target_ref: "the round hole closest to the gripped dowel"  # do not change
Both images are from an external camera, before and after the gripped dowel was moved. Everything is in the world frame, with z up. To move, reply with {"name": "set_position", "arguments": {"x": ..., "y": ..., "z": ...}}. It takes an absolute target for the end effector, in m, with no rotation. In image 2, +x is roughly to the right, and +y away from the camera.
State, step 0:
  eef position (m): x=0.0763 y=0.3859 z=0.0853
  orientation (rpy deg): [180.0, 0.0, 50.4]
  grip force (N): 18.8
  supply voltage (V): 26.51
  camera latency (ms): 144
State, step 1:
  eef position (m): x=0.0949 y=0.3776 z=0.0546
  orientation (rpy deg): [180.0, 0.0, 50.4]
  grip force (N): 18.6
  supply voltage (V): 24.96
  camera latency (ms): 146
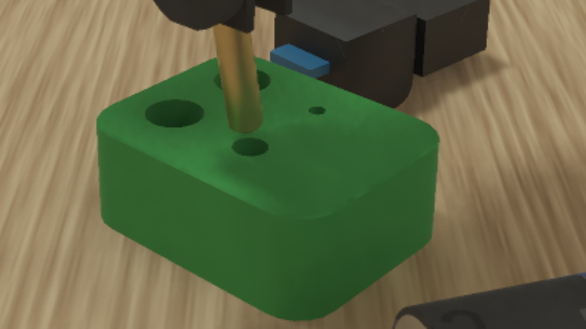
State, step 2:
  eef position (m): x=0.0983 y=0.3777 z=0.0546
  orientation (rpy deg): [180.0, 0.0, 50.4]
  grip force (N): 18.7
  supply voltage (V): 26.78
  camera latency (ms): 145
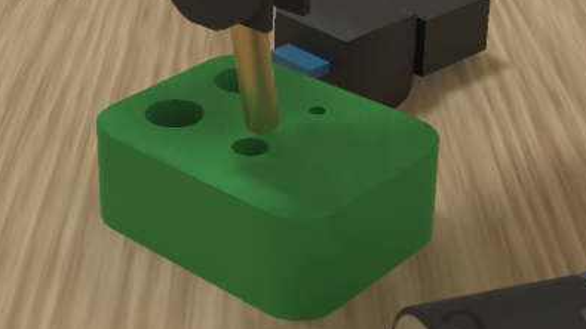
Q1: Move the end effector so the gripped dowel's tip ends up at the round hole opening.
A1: {"name": "set_position", "arguments": {"x": 0.0958, "y": 0.3747, "z": 0.0513}}
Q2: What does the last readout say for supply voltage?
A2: 26.78 V
